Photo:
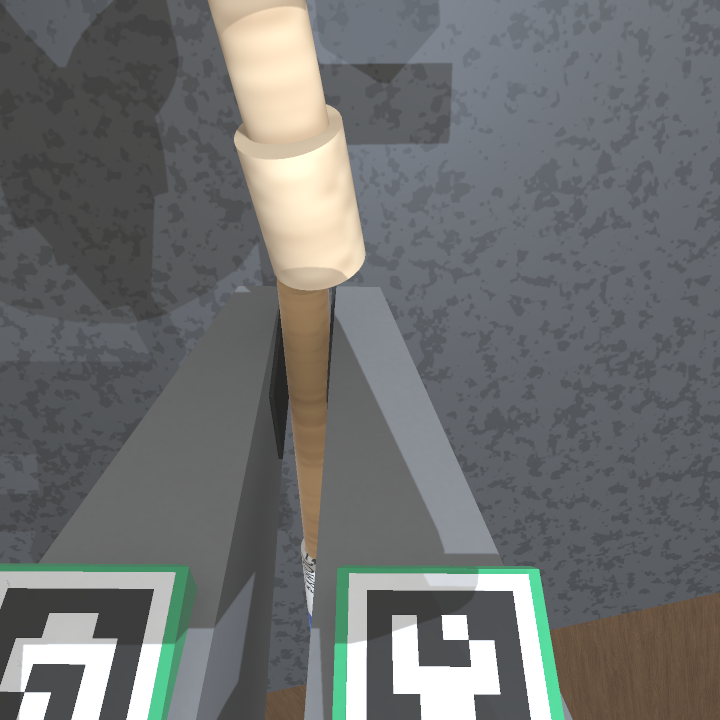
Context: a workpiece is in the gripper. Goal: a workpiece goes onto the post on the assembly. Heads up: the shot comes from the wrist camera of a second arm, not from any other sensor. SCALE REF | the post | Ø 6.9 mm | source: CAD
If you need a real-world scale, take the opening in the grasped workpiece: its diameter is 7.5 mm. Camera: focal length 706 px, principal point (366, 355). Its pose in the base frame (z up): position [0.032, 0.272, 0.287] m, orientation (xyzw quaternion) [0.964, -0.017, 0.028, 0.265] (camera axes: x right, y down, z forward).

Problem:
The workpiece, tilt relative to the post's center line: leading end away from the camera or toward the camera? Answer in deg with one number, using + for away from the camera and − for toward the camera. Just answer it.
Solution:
2.3

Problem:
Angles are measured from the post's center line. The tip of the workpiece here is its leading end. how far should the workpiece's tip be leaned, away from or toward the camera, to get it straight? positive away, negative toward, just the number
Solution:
-2.3°

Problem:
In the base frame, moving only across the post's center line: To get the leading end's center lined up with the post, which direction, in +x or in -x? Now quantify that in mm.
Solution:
-x, 2.4 mm

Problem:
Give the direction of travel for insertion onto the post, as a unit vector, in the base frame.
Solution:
[-0.01, -0.97, -0.23]

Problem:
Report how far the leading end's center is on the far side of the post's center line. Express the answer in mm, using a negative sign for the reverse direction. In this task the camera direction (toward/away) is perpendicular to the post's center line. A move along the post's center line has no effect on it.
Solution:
-1.5

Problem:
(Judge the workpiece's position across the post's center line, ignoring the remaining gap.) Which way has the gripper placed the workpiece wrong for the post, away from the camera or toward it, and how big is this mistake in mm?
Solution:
Toward the camera, 1.5 mm.

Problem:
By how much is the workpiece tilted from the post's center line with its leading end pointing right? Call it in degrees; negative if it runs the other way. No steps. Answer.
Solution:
8.4

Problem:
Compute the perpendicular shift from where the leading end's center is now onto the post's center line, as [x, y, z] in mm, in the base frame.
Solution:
[-2.4, 0.3, -1.4]
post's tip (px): (302, 279)
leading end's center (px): (319, 260)
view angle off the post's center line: 52.3°
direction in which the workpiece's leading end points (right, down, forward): [0.14, 0.67, 0.73]
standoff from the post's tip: 4.0 mm
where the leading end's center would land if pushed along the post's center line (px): (320, 284)
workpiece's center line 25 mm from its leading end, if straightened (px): (309, 65)
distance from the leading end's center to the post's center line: 2.8 mm
